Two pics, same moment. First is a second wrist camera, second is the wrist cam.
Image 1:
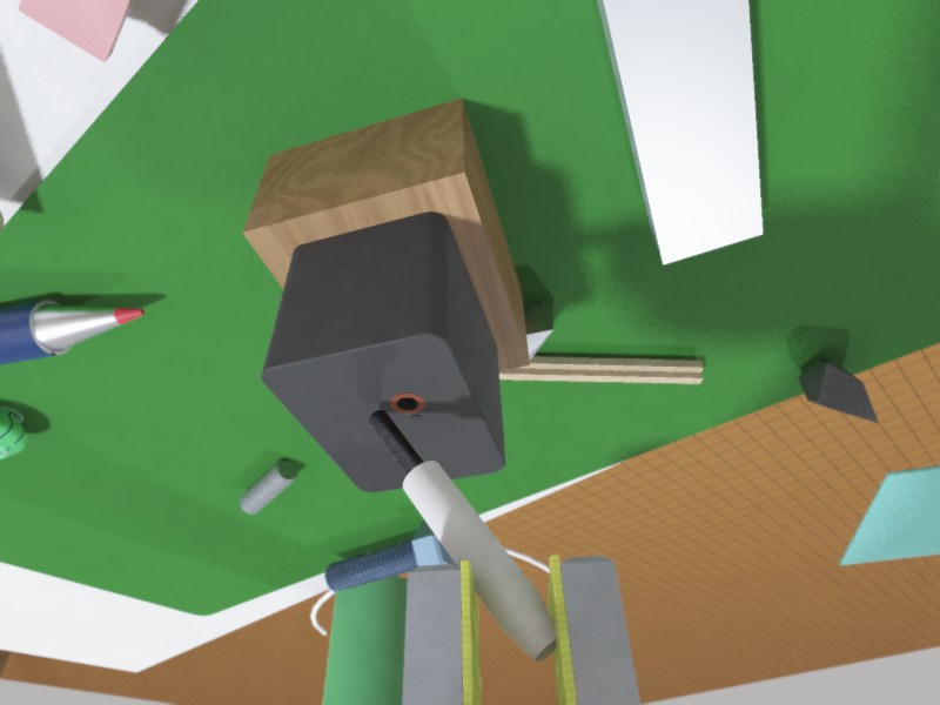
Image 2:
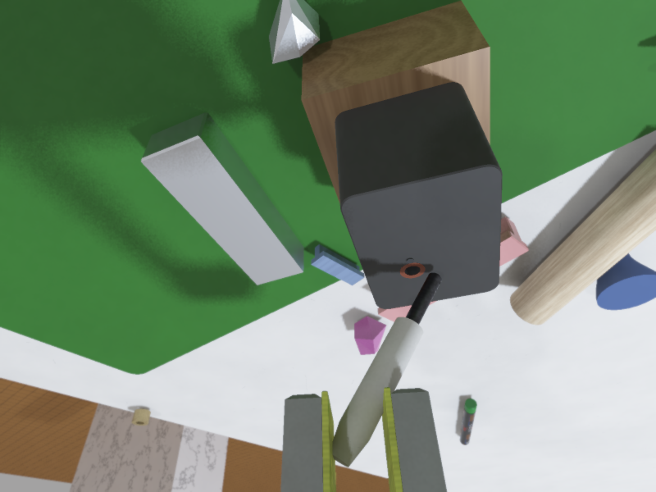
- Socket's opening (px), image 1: (407, 403)
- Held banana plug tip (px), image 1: (376, 415)
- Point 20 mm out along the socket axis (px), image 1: (402, 492)
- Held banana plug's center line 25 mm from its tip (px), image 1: (441, 504)
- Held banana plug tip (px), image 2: (435, 275)
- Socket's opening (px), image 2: (412, 270)
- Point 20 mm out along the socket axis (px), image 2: (424, 332)
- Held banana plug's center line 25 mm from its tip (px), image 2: (397, 348)
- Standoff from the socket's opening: 2.5 mm
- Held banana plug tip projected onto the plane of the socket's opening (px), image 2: (434, 269)
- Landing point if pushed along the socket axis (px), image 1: (377, 405)
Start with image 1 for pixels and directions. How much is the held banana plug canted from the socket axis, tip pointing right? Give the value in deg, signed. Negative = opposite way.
-31
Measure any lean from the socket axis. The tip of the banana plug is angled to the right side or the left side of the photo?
It is angled to the left side.
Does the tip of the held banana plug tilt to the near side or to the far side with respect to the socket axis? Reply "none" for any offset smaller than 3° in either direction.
Far side
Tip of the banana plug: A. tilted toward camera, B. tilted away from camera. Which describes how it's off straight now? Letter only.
B
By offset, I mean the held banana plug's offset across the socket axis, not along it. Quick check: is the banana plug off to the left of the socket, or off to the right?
It's off to the left.
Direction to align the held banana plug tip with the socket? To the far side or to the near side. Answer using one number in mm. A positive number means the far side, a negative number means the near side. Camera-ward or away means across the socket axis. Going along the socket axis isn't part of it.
-1.4
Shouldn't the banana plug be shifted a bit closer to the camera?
Yes
